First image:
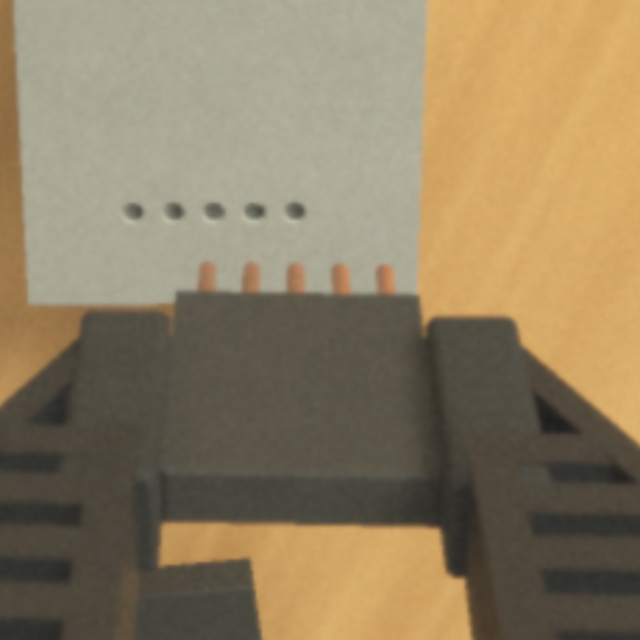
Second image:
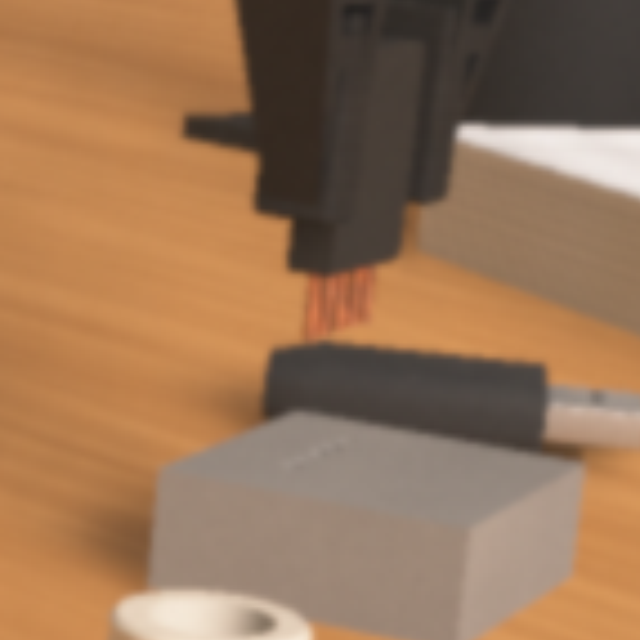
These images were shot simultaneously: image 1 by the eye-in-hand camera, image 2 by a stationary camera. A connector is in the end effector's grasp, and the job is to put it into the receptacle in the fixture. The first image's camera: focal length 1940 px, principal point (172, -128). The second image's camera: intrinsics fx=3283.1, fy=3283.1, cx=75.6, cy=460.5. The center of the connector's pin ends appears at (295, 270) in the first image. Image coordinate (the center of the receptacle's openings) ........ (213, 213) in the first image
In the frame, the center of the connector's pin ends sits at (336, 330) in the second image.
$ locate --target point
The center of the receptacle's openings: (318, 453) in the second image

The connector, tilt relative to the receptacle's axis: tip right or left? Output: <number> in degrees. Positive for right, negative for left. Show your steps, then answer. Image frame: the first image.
Tip at (295, 270)
20 mm back along its center line: (299, 427)
If it were straight, that would be at (307, 427)
The difference has a component of 8.3 px left
At about 14.33 px/mm, that's 8.3 / 14.33 = 0.6 mm
Its rear end leans asin(0.6 / 20) = 2° that way, so its tip points right
Answer: 2
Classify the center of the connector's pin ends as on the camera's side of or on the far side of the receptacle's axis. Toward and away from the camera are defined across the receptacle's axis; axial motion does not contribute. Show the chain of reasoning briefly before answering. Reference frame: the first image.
The first image: tip at (295, 270), receptacle at (213, 213)
The second image: tip at (336, 330), receptacle at (318, 453)
Let g be the gap along the axis, d the offset away from the first image's camera, and s the offset to the right in the first image
s ≈ 6.6 mm
In the first image it looks 4.5 mm out along the axis: 0.51 g + 0.86 d - 0.03 s = 4.5
In the second image it looks 11.9 mm out along the axis: 0.97 g + 0.07 d - 0.21 s = 11.9
Solving: g = 13.9 mm, d = -2.8 mm
Answer: Camera's side
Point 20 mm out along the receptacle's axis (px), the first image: (214, 348)
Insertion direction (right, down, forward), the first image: [0.02, -0.36, 0.93]
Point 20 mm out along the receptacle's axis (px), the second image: (338, 254)
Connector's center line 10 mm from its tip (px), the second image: (348, 227)
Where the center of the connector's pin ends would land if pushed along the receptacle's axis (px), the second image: (322, 470)
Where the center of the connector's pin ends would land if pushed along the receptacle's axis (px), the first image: (289, 181)
